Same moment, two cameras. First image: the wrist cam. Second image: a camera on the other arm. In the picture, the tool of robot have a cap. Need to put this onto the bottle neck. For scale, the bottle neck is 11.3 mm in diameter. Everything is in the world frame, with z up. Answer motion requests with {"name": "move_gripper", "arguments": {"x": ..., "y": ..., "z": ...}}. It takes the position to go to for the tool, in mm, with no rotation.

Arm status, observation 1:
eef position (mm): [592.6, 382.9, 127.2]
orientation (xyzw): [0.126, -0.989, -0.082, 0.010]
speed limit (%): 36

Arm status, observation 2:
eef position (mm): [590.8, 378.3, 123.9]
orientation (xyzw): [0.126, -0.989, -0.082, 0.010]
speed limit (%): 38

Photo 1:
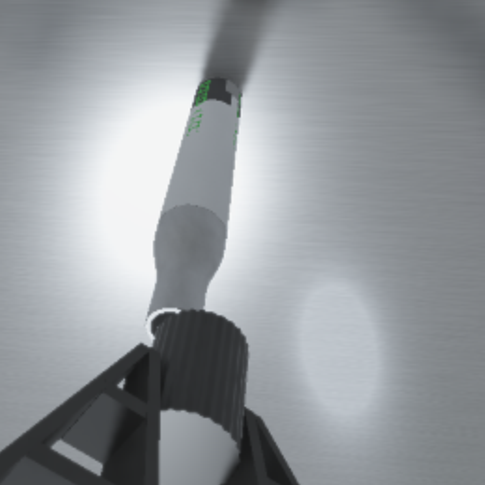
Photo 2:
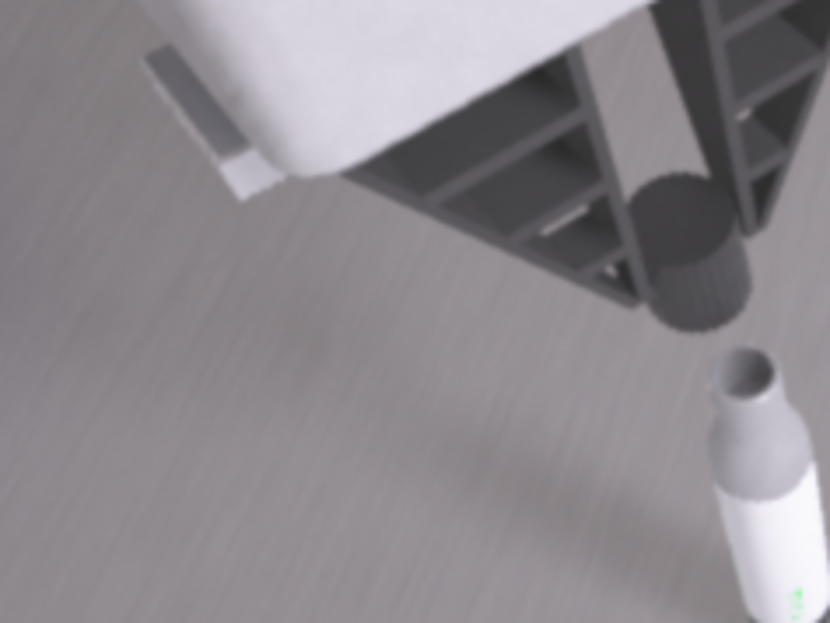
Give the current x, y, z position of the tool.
[590.8, 378.3, 123.9]
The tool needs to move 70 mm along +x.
{"name": "move_gripper", "arguments": {"x": 660.8, "y": 378.3, "z": 123.9}}
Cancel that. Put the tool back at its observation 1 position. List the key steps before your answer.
Now at [590.8, 378.3, 123.9]
Move by [1.8, 4.6, 3.3]
x: 590.8 + 1.8 = 592.6
y: 378.3 + 4.6 = 382.9
z: 123.9 + 3.3 = 127.2
Answer: {"name": "move_gripper", "arguments": {"x": 592.6, "y": 382.9, "z": 127.2}}
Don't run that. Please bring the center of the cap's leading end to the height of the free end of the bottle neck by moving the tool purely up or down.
{"name": "move_gripper", "arguments": {"x": 590.8, "y": 378.3, "z": 113.5}}
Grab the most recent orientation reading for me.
[0.126, -0.989, -0.082, 0.010]
